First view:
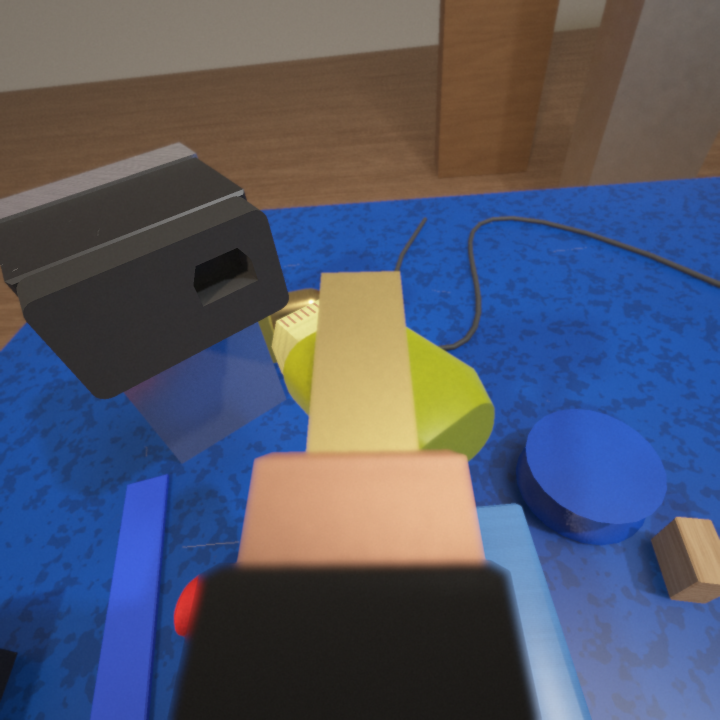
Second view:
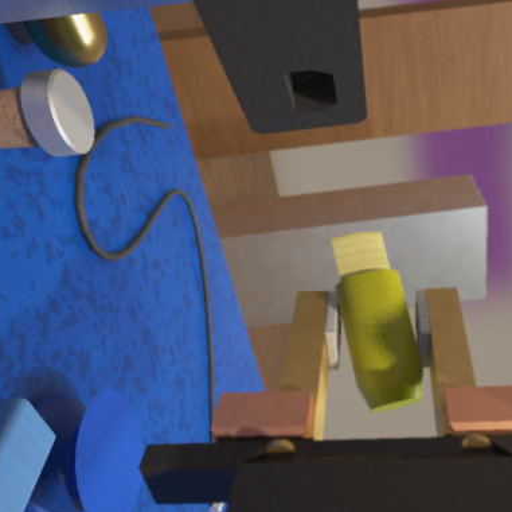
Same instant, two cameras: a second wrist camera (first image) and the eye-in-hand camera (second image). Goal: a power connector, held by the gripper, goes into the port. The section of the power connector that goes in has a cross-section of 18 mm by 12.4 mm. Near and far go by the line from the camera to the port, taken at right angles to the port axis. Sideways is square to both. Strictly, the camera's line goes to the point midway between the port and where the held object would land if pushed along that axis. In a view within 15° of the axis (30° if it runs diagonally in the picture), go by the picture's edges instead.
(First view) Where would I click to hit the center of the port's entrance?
(224, 275)
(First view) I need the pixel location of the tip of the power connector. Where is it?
(309, 331)
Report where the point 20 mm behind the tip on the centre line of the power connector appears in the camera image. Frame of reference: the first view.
(364, 376)
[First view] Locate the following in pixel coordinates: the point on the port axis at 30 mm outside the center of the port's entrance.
(274, 326)
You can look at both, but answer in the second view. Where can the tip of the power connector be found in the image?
(357, 245)
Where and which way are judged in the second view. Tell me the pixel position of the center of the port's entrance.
(312, 92)
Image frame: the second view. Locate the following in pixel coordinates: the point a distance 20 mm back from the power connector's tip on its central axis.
(375, 318)
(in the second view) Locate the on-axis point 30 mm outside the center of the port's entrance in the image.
(322, 191)
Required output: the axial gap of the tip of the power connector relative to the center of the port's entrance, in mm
45
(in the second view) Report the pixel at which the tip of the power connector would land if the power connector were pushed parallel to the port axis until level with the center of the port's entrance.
(339, 93)
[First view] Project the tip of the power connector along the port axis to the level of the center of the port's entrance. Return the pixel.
(222, 250)
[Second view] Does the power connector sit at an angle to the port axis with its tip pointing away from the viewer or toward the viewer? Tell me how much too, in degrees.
1° away
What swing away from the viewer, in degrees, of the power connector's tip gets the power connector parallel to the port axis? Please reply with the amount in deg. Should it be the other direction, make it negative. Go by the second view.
-1
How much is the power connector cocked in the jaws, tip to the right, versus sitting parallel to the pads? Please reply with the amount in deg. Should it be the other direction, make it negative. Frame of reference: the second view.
-12
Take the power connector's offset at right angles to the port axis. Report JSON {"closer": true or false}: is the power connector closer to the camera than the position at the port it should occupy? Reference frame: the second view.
{"closer": false}
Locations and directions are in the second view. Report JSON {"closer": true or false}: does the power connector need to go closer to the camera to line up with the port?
{"closer": true}
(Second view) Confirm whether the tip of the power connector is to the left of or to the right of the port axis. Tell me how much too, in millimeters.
8 mm right
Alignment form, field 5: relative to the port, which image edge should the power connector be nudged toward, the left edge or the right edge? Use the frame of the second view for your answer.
Left edge
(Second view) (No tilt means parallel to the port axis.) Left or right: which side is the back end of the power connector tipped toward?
Right
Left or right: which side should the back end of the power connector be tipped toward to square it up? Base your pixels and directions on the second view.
Left
